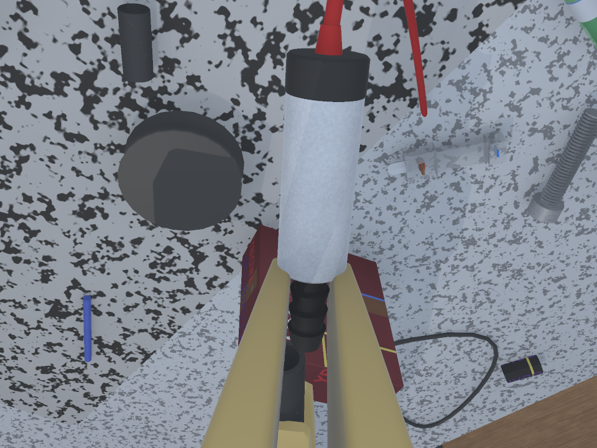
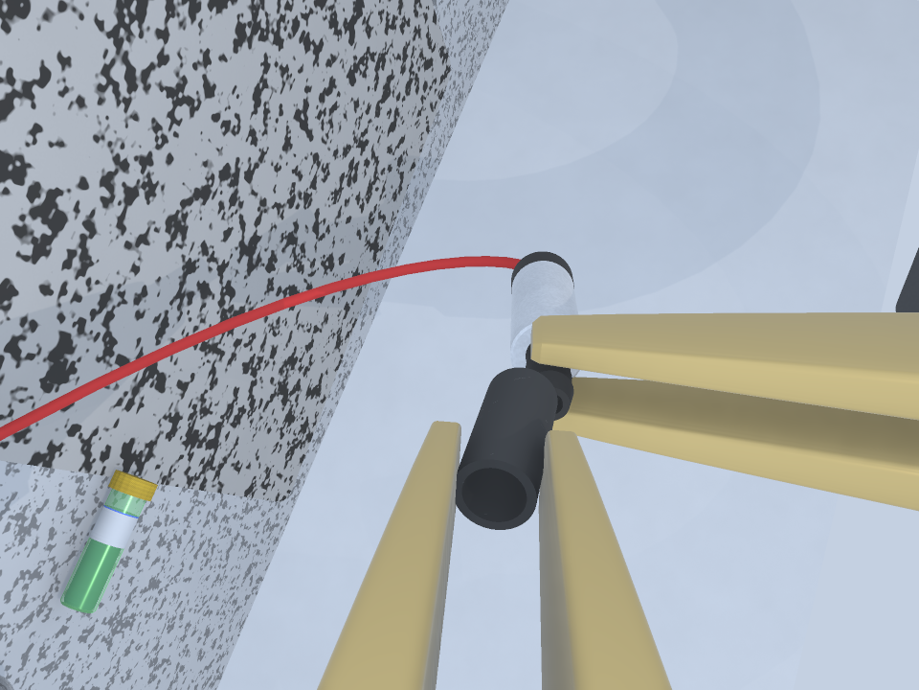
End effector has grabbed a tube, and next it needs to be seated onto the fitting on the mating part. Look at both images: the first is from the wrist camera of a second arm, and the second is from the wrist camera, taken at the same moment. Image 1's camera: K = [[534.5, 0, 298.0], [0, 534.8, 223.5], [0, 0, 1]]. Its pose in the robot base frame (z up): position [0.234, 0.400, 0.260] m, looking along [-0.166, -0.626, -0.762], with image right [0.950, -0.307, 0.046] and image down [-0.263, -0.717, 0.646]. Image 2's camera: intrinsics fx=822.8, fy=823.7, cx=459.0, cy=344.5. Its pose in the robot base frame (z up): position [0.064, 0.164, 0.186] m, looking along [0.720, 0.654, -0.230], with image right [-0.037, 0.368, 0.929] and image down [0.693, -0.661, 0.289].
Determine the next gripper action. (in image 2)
Tilt the tube's back end 8° right, pivoting on its leading end. Shift the tube 5.9 mm right and 7.7 mm away from the camera. Then slide it straight on.
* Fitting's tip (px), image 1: (305, 343)
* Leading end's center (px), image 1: (281, 357)
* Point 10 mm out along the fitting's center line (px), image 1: (303, 371)
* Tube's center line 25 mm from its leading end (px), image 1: (282, 411)
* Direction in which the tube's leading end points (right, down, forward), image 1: [0.01, -0.84, -0.54]
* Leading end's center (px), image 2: (522, 398)
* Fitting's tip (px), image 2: (550, 404)
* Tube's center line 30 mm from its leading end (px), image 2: (496, 485)
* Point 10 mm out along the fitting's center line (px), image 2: (552, 427)
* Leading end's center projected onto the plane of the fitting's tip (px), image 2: (522, 373)
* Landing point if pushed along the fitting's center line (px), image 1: (283, 327)

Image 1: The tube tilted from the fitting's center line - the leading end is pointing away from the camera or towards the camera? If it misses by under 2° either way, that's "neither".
Towards

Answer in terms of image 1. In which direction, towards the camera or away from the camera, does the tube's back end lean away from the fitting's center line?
Away

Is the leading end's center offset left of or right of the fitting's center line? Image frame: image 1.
Left

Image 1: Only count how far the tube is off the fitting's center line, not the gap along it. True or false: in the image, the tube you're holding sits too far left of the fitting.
True

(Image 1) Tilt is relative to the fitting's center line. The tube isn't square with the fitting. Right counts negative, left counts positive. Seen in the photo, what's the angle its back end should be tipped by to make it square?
3°

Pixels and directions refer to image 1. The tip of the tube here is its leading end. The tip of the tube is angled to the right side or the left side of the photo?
It is angled to the left side.
